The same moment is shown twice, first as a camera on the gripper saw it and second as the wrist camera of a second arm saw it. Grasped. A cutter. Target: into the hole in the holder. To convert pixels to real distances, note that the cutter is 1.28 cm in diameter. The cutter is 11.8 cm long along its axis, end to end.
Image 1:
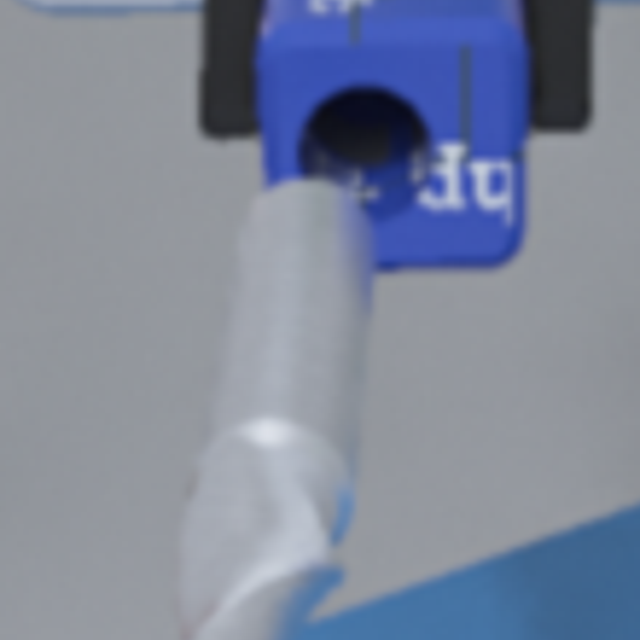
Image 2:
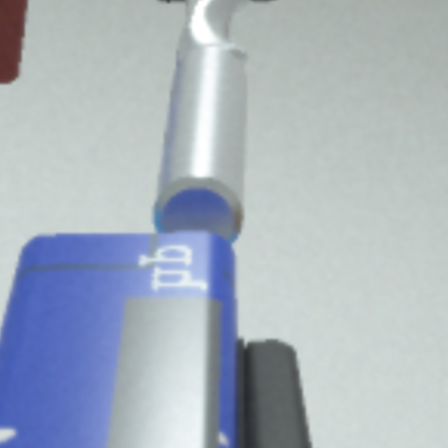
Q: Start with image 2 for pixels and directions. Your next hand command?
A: Move the cutter 4.7 mm left and 0.8 mm to the far side. Then slide it straight in.
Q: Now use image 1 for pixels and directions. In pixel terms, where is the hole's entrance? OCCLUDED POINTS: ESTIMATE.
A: (365, 155)
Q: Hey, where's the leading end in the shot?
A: (307, 243)
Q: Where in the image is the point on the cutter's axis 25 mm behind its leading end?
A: (292, 355)
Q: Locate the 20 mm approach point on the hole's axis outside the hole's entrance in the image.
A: (361, 227)
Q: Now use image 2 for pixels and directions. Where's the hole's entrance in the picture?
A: (155, 315)
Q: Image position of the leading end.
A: (197, 221)
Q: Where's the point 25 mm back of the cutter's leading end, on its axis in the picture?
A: (204, 148)
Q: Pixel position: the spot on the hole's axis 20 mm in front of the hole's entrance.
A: (162, 239)
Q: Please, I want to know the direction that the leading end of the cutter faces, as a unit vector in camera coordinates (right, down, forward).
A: [-0.01, 0.60, -0.80]
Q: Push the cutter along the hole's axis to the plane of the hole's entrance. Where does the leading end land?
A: (192, 312)
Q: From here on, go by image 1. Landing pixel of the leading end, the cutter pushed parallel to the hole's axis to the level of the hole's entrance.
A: (317, 152)
